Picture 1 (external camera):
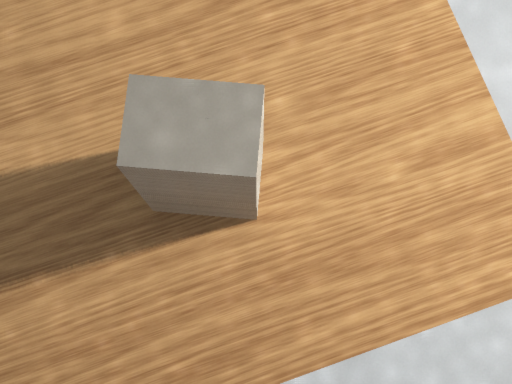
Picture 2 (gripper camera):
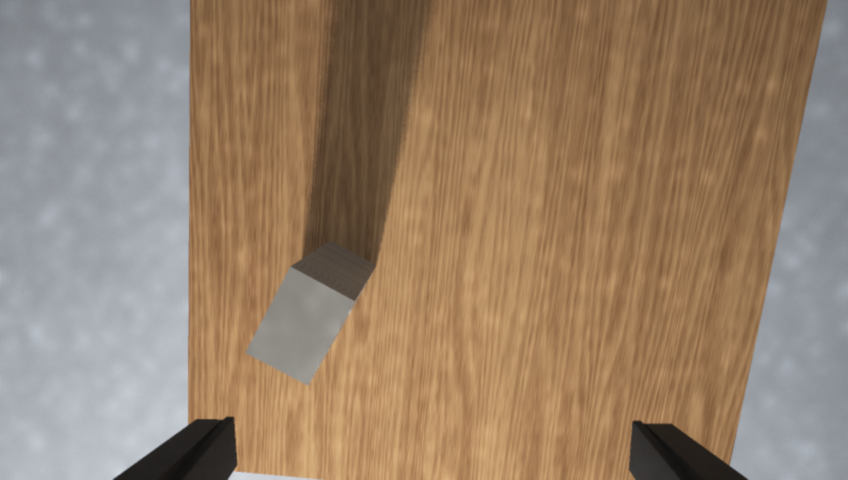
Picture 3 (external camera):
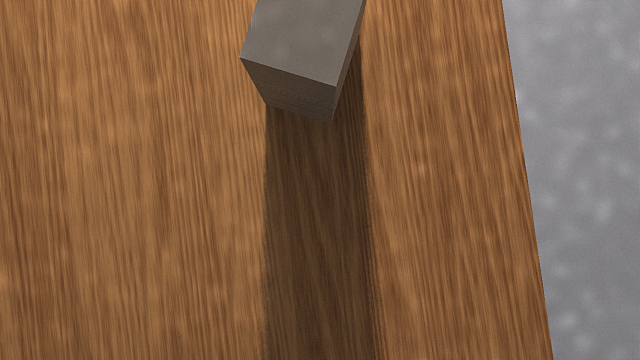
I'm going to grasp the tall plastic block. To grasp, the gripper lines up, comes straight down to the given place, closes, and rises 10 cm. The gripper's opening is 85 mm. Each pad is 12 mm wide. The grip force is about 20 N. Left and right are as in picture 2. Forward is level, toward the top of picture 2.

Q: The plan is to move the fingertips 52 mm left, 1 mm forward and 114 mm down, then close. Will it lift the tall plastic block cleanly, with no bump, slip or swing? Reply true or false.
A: true

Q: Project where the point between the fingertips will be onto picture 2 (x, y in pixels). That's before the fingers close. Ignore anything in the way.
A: [322, 293]

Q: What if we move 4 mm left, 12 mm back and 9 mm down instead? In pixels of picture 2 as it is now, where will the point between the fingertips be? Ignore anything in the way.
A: [415, 464]

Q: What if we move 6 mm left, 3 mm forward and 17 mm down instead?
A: [407, 391]

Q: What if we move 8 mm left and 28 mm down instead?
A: [401, 382]

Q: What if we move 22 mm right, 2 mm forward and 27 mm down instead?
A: [511, 379]
